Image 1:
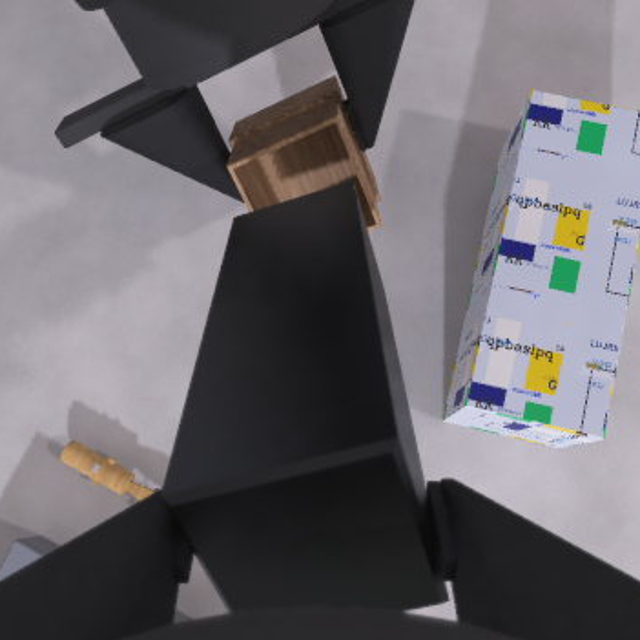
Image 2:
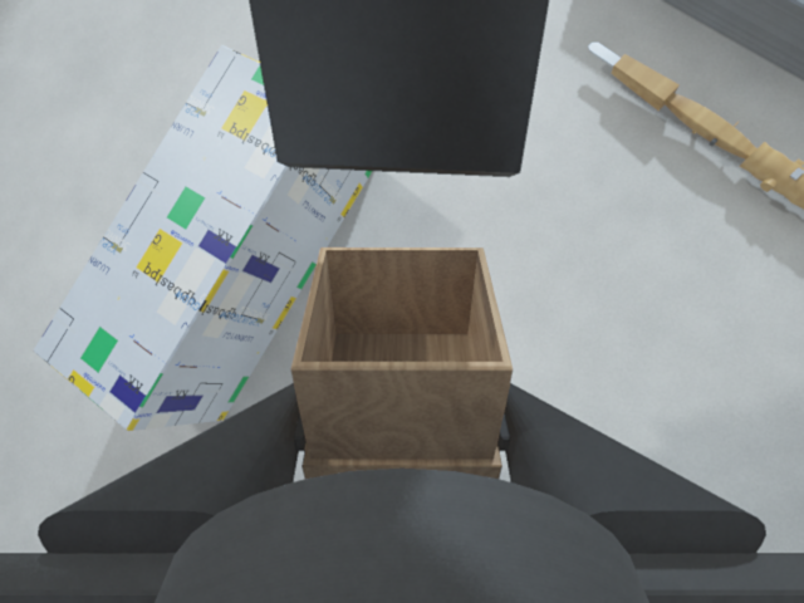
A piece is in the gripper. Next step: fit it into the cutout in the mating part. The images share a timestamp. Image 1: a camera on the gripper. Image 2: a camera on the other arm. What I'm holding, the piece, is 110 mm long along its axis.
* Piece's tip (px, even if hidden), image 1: (311, 253)
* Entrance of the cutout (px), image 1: (306, 197)
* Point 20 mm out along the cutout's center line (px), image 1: (306, 220)
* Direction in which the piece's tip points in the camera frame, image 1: [0.00, -0.55, 0.84]
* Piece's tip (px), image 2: (407, 133)
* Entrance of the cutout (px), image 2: (401, 297)
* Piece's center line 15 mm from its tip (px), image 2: (408, 28)
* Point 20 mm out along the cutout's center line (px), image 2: (401, 204)
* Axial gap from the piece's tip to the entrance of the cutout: 29.7 mm
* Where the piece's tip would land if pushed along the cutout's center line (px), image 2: (406, 279)
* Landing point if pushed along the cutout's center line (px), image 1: (311, 216)
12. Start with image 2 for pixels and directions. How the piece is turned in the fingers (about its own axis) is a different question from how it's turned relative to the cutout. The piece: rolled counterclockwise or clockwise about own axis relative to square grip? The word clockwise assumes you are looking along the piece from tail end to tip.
Counterclockwise
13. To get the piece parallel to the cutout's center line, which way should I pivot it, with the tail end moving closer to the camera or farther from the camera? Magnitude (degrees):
0°
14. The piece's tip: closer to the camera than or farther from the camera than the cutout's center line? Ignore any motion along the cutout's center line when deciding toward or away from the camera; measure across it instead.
Farther
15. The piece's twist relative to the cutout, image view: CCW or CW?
CW
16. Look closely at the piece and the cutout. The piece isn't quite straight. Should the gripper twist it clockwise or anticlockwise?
anticlockwise
